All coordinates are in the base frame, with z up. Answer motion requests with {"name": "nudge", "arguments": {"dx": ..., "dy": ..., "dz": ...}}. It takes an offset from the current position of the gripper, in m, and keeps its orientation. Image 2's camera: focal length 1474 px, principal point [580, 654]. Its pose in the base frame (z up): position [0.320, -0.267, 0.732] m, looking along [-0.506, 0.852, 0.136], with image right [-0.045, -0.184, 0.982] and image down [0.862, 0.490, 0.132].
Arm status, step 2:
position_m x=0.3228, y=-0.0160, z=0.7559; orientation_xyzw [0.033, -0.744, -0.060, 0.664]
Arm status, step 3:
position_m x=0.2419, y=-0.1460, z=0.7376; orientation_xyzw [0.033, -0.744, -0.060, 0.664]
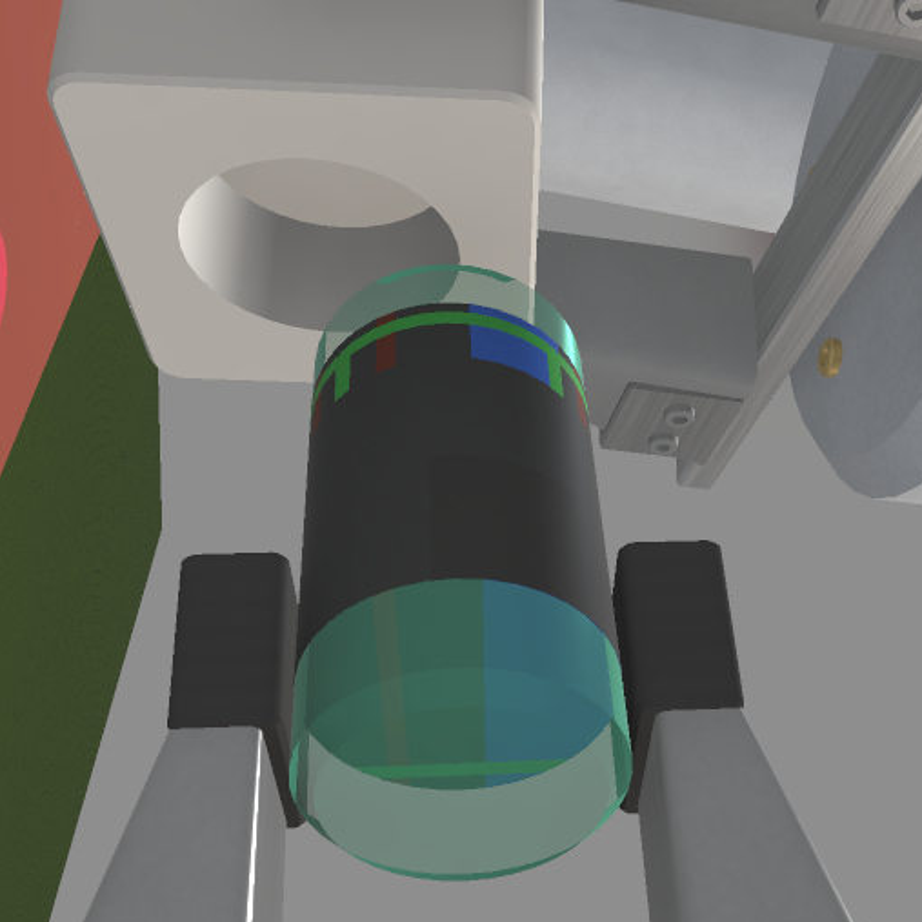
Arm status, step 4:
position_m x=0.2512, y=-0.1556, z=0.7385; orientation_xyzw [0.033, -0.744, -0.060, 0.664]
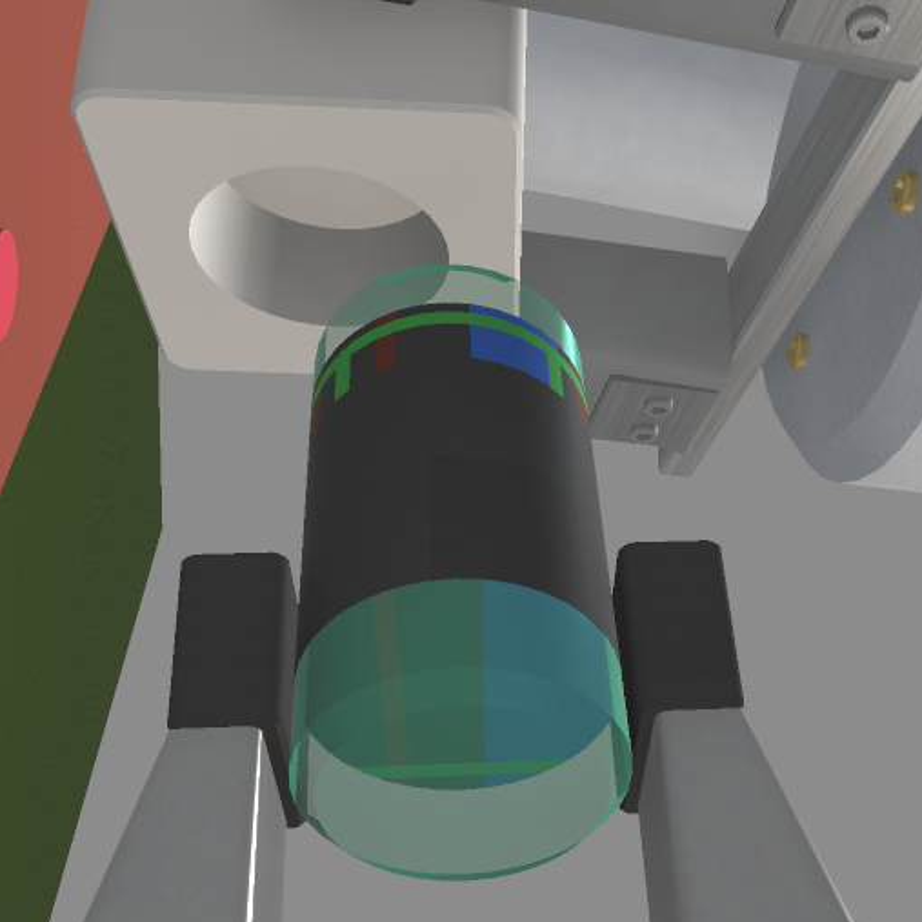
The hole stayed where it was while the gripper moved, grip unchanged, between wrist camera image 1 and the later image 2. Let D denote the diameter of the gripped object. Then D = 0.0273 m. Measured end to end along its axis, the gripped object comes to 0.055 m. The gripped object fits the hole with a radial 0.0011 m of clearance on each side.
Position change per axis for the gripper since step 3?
x=0.0093, y=-0.0096, z=0.0009
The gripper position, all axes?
x=0.2512, y=-0.1556, z=0.7385
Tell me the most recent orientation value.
[0.033, -0.744, -0.060, 0.664]
